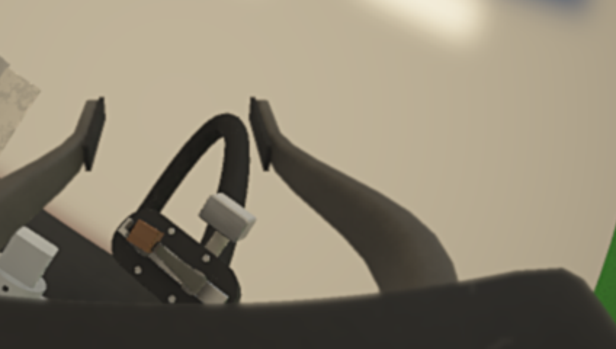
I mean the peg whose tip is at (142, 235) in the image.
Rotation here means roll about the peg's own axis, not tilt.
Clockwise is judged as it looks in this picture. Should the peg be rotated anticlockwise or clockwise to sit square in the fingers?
Clockwise
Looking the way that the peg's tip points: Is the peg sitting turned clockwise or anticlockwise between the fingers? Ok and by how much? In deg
7.5 deg clockwise
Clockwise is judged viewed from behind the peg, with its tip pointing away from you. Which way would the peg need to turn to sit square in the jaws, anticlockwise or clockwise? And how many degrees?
7.5 deg anticlockwise
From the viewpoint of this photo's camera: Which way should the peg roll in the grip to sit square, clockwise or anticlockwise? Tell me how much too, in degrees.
7.5 deg clockwise
